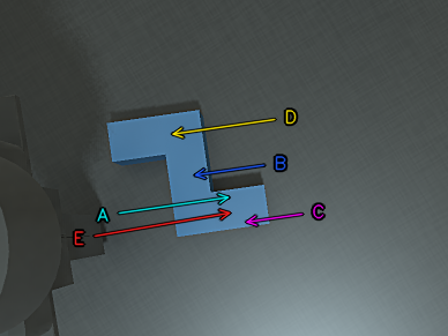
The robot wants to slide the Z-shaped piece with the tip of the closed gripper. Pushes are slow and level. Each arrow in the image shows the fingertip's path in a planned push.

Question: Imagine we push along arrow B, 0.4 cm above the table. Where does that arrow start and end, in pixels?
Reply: From (264, 165) to (195, 175)

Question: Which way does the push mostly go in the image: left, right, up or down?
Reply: left

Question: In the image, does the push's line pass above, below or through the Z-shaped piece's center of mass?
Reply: Through it

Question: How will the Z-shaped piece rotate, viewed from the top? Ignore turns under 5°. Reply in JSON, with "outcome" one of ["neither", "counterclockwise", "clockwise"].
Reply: {"outcome": "neither"}
